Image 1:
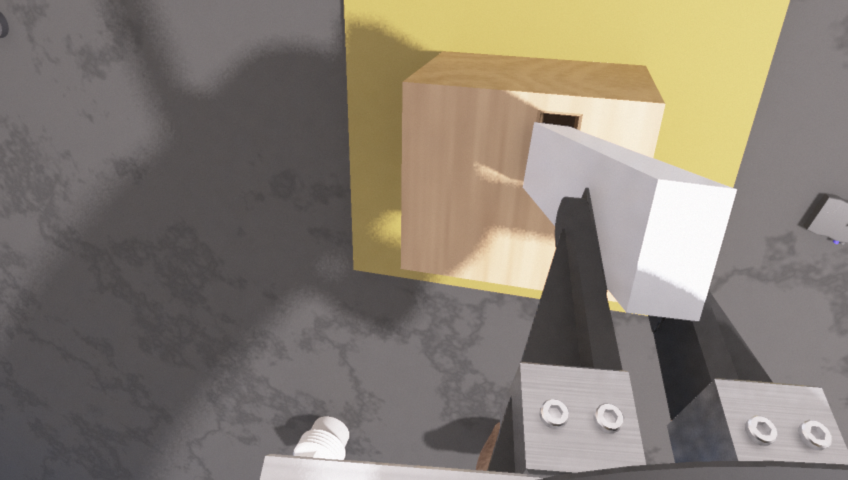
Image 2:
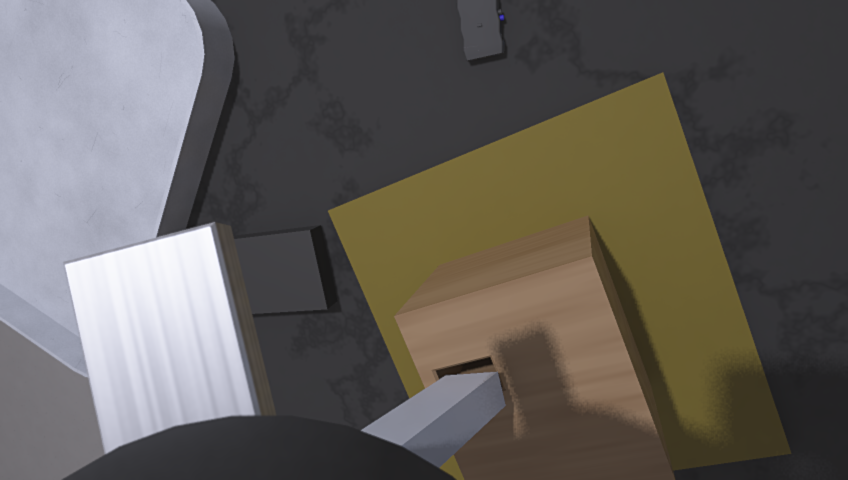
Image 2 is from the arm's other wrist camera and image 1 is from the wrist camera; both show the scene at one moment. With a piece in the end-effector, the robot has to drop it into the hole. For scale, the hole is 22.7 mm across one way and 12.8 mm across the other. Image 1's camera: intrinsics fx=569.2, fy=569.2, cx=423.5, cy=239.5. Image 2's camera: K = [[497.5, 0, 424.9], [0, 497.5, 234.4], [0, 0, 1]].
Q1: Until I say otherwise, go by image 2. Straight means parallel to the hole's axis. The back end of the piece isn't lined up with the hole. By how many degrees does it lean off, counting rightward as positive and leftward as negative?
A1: -17°
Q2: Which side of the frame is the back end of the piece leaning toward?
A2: Left
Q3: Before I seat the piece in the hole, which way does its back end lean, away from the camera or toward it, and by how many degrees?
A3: Toward the camera, by 2 degrees.
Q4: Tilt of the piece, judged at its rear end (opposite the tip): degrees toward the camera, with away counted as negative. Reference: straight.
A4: 2°
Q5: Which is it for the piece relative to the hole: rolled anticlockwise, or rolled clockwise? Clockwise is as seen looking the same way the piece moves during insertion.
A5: Clockwise
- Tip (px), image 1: x=546, y=157
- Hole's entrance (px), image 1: x=555, y=147
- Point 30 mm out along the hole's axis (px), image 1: x=550, y=178
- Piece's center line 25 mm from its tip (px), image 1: x=562, y=169
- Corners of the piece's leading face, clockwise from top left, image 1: x=534, y=122, x=570, y=126, x=557, y=191, x=522, y=187
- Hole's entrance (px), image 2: x=467, y=380
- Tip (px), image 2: x=474, y=390
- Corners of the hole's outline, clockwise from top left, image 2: x=434, y=371, x=489, y=358, x=502, y=388, x=447, y=401
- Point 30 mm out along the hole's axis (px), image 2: x=448, y=428
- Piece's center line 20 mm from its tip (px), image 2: x=447, y=410
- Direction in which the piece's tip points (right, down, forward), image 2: [0.53, -0.08, 0.84]
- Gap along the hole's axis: 4 mm
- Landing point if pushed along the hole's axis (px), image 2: x=476, y=384
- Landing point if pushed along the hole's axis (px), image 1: x=546, y=154
